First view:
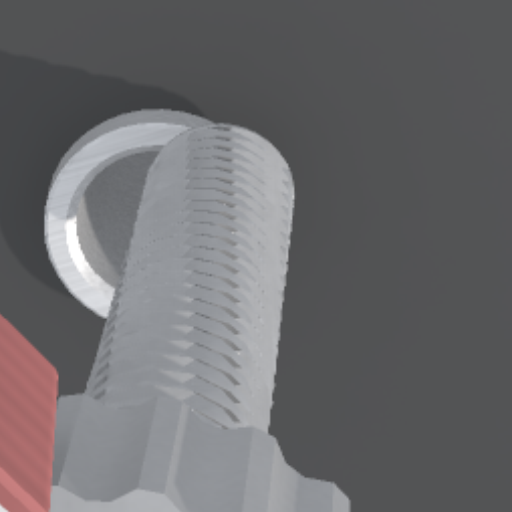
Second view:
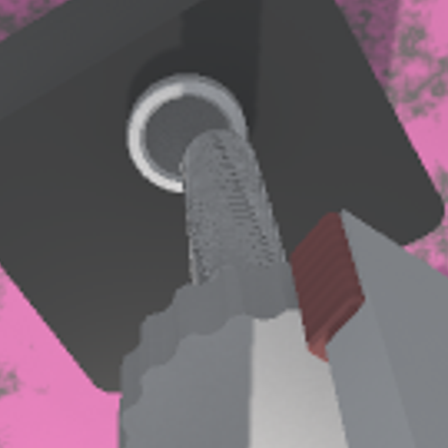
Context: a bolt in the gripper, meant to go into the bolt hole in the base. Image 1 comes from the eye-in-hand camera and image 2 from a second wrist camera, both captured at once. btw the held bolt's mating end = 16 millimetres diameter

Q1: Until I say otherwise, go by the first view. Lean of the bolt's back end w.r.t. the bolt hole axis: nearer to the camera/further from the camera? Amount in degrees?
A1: 1° nearer
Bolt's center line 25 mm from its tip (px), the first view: (201, 282)
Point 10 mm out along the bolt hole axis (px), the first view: (153, 268)
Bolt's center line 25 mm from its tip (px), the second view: (227, 210)
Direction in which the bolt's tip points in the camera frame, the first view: [0.22, -0.34, 0.92]
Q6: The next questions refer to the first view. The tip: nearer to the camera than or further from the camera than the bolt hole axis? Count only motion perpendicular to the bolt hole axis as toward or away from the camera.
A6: Nearer
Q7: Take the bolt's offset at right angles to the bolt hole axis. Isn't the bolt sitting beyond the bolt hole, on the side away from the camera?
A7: No
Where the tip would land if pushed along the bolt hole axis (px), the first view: (220, 187)
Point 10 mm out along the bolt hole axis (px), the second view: (189, 158)
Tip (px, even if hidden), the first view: (220, 190)
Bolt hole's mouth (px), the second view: (187, 139)
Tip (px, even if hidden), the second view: (218, 164)
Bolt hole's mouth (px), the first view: (157, 230)
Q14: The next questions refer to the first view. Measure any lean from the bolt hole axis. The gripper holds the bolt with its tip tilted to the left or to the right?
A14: The tip is tilted to the right.
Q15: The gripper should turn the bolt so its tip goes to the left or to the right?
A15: So the tip goes to the left.
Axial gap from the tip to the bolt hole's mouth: 1 mm
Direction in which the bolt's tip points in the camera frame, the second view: [-0.06, -0.42, 0.91]
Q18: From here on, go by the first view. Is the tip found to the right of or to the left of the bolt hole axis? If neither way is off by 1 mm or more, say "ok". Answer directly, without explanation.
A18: Right
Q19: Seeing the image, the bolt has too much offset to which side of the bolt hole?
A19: The right
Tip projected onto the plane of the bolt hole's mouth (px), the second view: (218, 163)
